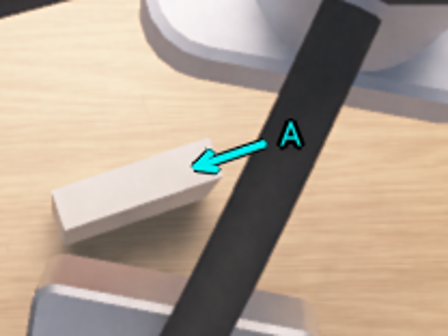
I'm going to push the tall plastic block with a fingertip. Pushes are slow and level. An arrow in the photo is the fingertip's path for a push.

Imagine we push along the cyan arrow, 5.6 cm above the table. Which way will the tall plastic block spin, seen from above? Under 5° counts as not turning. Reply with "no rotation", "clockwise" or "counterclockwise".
no rotation
